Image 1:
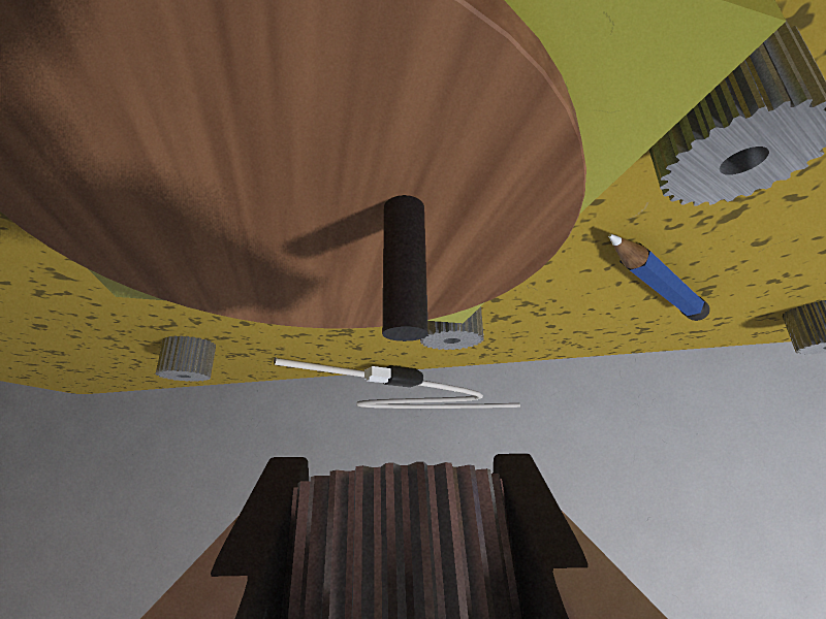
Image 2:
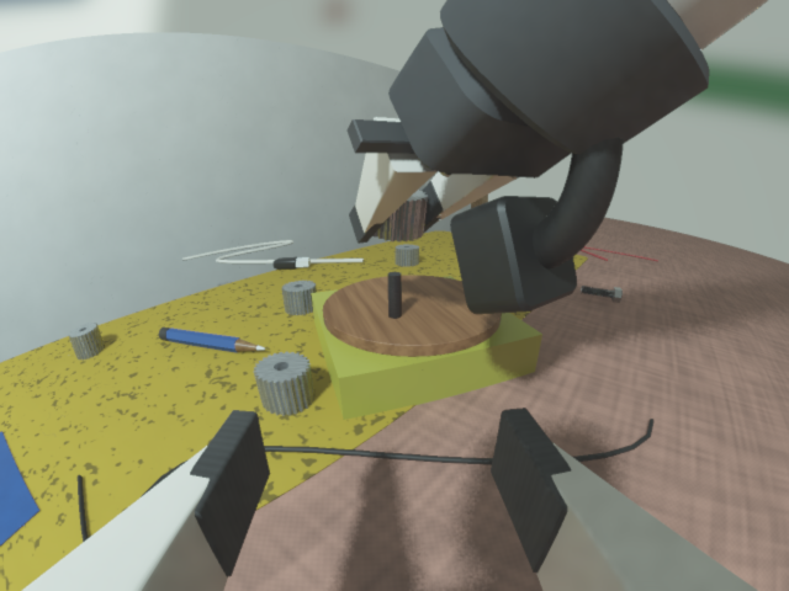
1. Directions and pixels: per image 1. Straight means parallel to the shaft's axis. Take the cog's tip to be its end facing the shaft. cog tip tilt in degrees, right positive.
-2

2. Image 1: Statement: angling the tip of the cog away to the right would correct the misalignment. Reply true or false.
true

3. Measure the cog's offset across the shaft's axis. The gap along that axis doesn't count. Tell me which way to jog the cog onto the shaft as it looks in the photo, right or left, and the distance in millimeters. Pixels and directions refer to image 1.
Right, 1 millimeter

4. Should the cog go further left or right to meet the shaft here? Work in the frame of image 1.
right

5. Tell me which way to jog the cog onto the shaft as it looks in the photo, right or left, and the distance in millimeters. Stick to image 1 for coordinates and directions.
Right, 1 millimeter

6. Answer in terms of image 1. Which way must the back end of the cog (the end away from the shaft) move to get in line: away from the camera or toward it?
Away from the camera

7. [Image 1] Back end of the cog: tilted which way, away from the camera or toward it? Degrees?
Toward the camera, 13°
